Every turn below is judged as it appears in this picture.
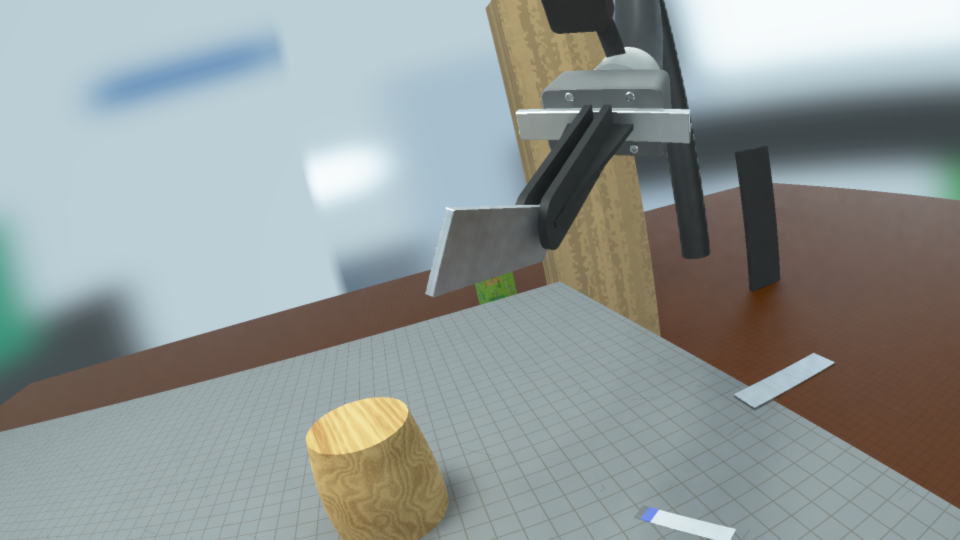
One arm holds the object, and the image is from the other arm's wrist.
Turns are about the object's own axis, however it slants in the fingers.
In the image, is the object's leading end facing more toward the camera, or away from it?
Toward
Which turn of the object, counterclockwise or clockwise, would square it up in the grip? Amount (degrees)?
Counterclockwise, 14.0°
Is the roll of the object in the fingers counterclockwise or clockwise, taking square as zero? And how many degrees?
Clockwise, 14.0°
